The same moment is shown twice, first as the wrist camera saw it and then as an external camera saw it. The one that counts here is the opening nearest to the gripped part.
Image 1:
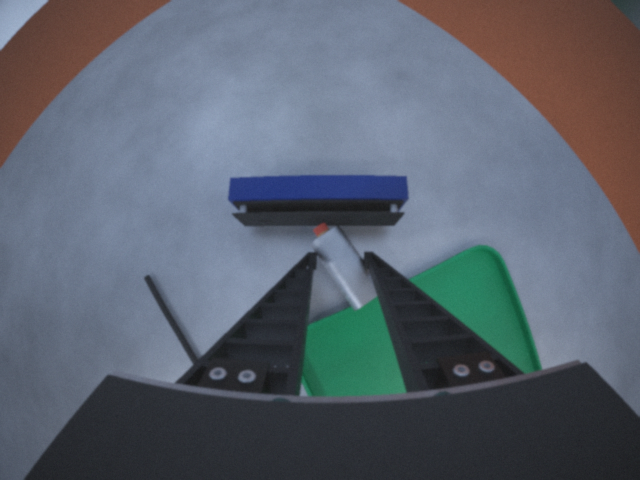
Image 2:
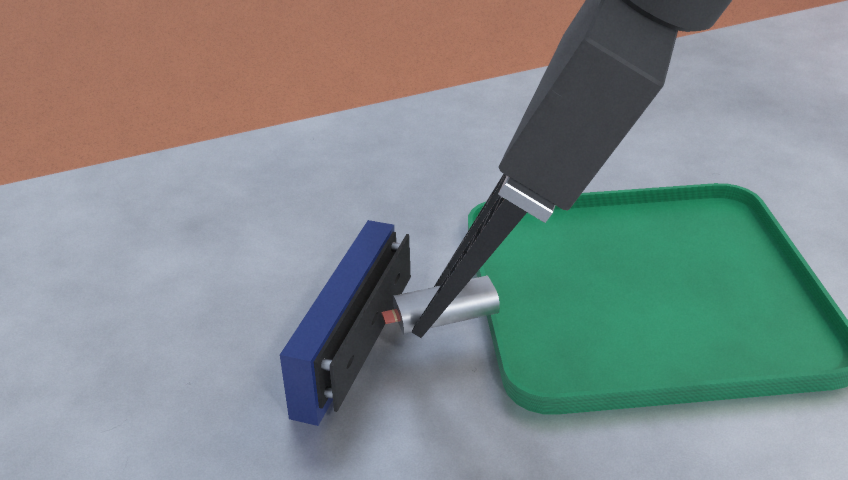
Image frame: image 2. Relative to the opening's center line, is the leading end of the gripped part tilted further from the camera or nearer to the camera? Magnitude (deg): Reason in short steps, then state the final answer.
If it were straight, the gripped part would be seen about 73° from end-on
It's seen about 97° from end-on
Its rear end leans 97 - 73 = 24° further from the camera, so its leading end points nearer to the camera
Final answer: nearer, 24 degrees
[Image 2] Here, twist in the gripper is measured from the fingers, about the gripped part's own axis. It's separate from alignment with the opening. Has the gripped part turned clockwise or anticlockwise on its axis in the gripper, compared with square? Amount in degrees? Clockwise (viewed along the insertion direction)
clockwise, 1 degree
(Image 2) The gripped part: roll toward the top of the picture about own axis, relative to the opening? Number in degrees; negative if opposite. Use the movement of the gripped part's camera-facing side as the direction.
2
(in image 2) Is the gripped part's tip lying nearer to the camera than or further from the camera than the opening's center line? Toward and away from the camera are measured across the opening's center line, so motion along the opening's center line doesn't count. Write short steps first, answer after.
Image 2: leading end at [383, 318], opening at [375, 318]
Image 1: leading end at [318, 226], opening at [316, 220]
Let g be the gap along the axis, d the offset away from image 2's camera, and s the offset downward in image 2
s ≈ -0.8 mm
In image 2 it looks 3.9 mm out along the axis: 0.95 g + 0.3 d = 3.9
In image 1 it looks 1.7 mm across the axis (right is positive): 0.77 d - 0.64 s = 1.7
Solving: g = 3.6 mm, d = 1.5 mm
Final answer: further
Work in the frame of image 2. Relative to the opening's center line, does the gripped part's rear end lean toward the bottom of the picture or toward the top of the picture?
up
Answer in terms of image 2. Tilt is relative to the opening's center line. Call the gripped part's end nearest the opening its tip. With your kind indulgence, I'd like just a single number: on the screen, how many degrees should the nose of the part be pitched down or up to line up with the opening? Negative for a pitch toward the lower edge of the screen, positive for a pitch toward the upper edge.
+23°
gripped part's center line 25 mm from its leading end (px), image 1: [341, 259]
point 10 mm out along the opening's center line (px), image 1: [316, 236]
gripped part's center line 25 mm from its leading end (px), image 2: [434, 307]
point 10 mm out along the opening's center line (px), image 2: [394, 322]
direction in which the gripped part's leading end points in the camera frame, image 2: [-0.96, 0.20, -0.18]
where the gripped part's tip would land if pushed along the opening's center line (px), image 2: [376, 316]
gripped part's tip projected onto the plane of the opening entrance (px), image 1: [318, 220]
